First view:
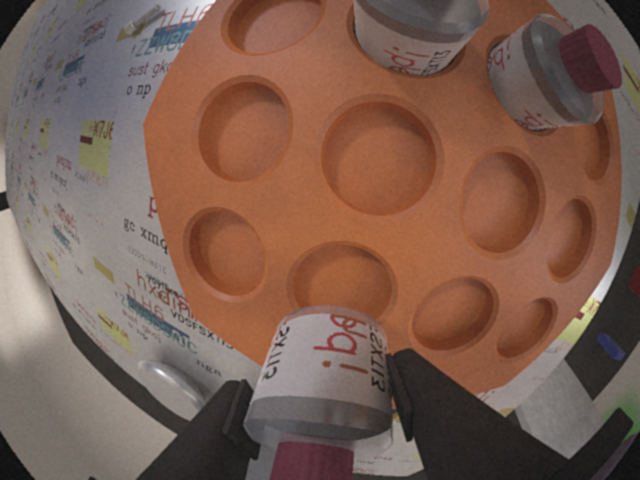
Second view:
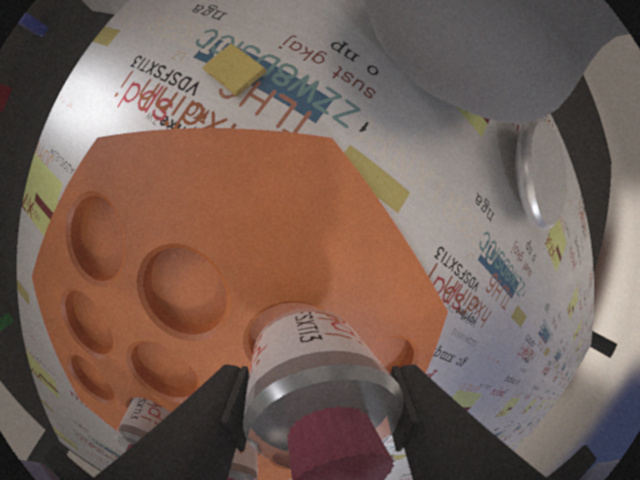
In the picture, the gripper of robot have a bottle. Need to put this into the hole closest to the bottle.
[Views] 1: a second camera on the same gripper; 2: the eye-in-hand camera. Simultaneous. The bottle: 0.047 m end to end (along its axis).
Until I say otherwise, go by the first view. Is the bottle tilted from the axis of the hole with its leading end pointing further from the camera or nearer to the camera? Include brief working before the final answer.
If it were straight, the bottle would be seen about 43° from end-on
It's seen about 51° from end-on
Its tail end leans 51 - 43 = 8° further from the camera, so its leading end points nearer to the camera
Final answer: Nearer

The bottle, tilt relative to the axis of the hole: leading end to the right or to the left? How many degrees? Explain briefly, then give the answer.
Leading end at (331, 340)
30 mm back along its center line: (319, 430)
If it were straight, that would be at (313, 423)
The difference has a component of 7.2 px to the right
At about 4.36 px/mm, that's 7.2 / 4.36 = 1.7 mm
Its tail end leans asin(1.7 / 30) = 3° that way, so its leading end points to the left
Final answer: 3 deg left

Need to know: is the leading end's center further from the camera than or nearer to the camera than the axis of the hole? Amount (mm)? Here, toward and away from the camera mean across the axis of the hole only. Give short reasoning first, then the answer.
The first view: leading end at (331, 340), hole at (341, 294)
The second view: leading end at (306, 354), hole at (293, 344)
Let g be the gap along the axis, d the offset away from the first view's camera, and s the offset to the right in the first view
s ≈ -0.6 mm
In the first view it looks 15.0 mm out along the axis: 0.53 g + 0.85 d + 0.01 s = 15.0
In the second view it looks 3.8 mm out along the axis: 0.6 g - 0.73 d - 0.34 s = 3.8
Solving: g = 15.6 mm, d = 7.9 mm
Final answer: 7.9 mm further
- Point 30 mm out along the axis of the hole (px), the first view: (330, 356)
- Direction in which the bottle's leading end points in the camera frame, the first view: [0.12, -0.44, 0.89]
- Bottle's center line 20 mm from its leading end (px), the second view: (317, 391)
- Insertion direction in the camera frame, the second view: [-0.18, -0.18, 0.97]
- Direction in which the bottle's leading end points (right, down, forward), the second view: [-0.18, -0.04, 0.98]
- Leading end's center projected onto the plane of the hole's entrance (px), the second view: (301, 329)
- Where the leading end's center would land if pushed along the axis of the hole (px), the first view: (336, 312)

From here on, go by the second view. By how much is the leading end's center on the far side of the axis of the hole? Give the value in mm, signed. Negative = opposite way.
-6.8

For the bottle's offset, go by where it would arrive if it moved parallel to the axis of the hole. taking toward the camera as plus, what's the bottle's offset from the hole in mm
+6.8 mm

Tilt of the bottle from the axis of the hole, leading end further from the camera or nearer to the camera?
Further
